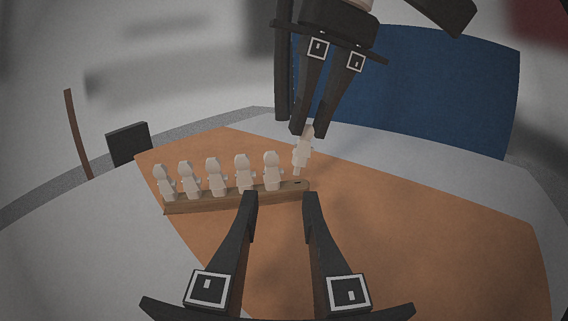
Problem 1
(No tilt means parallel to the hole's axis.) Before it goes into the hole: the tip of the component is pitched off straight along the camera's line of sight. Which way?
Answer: Toward the lens

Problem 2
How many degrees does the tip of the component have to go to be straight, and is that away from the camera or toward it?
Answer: 18°, away from the camera

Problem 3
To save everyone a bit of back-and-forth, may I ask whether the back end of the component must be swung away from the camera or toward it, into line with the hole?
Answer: Toward

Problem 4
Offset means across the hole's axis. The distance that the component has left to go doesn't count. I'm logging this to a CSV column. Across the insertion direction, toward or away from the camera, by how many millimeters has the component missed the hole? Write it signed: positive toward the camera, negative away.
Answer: -3.9

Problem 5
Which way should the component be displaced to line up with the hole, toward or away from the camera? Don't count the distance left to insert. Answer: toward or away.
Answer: toward

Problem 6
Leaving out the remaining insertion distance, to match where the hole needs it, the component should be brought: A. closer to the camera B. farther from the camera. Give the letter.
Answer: A

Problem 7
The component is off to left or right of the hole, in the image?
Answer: Left

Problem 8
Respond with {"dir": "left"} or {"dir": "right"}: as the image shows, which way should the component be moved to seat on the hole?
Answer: {"dir": "right"}

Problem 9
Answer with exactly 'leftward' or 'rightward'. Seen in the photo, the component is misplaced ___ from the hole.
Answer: leftward

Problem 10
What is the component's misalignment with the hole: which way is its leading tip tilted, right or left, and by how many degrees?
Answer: Left, 8 degrees

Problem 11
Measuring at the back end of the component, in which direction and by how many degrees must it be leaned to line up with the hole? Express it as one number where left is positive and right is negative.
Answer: +8°

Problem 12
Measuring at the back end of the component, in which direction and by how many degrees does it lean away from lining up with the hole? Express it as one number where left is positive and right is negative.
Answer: -8°
